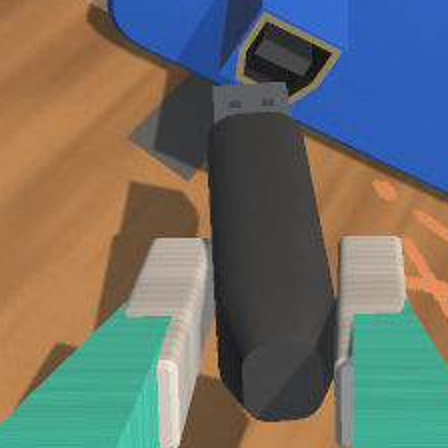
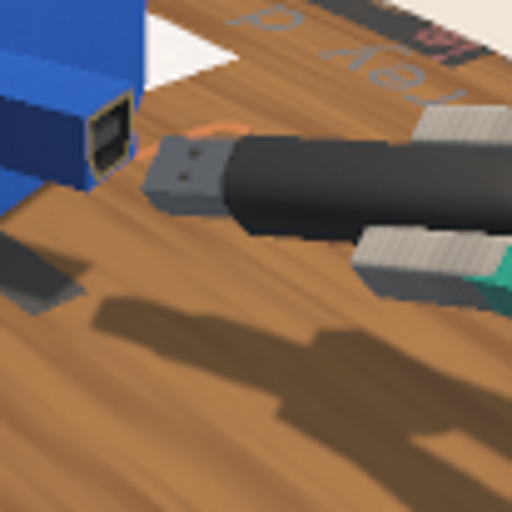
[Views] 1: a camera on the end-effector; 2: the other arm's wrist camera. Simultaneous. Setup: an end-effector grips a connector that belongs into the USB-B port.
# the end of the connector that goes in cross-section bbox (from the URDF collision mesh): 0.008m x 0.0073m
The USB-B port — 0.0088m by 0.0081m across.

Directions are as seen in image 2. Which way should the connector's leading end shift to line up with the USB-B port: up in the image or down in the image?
up
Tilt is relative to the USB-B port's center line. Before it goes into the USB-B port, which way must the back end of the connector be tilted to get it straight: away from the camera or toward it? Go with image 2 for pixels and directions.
The back end must be tilted 6.9° away from the camera.
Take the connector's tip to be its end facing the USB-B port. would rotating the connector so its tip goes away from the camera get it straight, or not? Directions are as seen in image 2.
no
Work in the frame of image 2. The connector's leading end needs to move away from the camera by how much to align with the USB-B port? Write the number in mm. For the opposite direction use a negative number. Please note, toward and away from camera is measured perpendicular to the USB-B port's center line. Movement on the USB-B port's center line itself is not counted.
0.9
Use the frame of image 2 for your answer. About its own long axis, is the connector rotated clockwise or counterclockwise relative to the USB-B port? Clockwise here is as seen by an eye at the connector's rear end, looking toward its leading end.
counterclockwise
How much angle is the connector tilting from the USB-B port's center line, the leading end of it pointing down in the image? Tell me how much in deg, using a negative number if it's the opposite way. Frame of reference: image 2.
10.6
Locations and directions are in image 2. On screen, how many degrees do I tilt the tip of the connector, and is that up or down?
10.6°, up
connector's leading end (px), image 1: (250, 113)
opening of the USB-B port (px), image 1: (282, 62)
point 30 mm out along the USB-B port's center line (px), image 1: (271, 227)
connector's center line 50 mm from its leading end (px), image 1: (281, 368)
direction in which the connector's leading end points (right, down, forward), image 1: [-0.15, -0.37, 0.92]
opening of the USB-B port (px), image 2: (110, 137)
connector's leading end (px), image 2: (163, 179)
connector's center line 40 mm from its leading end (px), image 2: (460, 201)
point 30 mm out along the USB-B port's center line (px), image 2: (322, 198)
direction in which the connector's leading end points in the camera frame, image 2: [-0.81, -0.18, 0.55]
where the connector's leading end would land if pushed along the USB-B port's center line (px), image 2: (100, 161)
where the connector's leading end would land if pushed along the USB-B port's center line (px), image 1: (254, 66)
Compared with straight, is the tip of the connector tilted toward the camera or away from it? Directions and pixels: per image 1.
The tip is tilted 11.5° away from the camera.
